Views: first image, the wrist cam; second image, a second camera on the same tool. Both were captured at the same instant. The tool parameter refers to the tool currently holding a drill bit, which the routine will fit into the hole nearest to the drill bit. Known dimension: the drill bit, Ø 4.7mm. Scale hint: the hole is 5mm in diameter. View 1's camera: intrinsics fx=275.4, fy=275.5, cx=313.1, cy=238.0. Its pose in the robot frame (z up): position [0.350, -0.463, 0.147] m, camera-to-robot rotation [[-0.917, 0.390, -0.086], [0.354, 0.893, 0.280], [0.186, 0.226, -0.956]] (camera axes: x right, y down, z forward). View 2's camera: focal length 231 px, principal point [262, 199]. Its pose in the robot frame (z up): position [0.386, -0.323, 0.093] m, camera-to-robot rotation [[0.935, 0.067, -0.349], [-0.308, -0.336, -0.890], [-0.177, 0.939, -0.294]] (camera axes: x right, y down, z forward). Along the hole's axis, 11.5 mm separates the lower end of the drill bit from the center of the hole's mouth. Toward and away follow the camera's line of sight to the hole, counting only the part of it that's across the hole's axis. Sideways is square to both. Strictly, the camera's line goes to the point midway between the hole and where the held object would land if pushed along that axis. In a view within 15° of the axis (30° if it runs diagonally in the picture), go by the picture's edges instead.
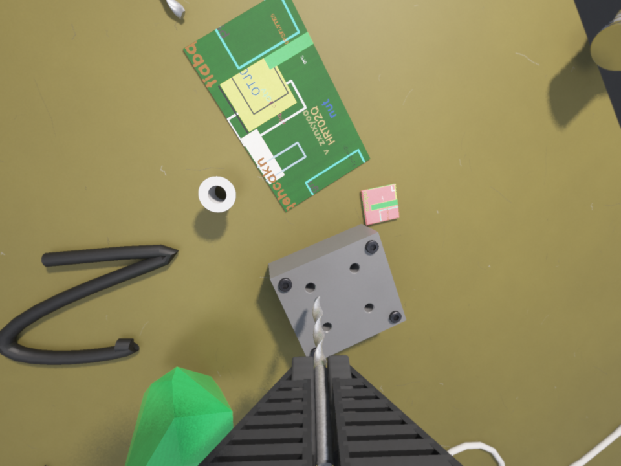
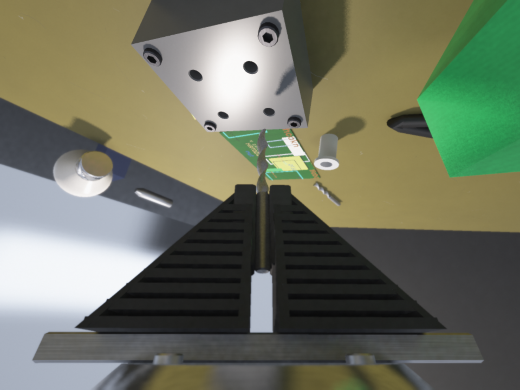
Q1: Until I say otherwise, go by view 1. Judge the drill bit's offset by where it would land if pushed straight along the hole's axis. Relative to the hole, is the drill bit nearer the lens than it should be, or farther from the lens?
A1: Farther
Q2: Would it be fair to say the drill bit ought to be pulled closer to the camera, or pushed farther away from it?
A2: pulled
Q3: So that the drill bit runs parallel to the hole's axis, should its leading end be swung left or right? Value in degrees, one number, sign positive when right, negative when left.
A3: -15
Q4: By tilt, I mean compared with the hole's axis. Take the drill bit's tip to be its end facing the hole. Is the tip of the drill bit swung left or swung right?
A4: It's swung right.
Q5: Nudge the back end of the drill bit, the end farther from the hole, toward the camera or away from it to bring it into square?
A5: Toward the camera
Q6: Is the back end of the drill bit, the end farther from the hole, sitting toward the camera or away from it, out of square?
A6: Away from it
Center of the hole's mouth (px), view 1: [310, 288]
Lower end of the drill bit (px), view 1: [317, 299]
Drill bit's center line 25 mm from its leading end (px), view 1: [319, 346]
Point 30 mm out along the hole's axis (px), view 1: [323, 319]
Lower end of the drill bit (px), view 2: [262, 132]
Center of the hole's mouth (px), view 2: [269, 112]
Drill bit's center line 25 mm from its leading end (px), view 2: [262, 175]
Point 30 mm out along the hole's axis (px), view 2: [257, 171]
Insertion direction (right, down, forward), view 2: [0.18, -0.94, 0.29]
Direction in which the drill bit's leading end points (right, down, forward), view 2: [0.00, -0.82, 0.57]
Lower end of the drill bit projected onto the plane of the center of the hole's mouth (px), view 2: [267, 110]
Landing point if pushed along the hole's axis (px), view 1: [312, 289]
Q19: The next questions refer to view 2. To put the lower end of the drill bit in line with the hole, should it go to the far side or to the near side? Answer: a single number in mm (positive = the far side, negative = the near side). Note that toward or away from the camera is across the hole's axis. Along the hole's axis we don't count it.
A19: 1
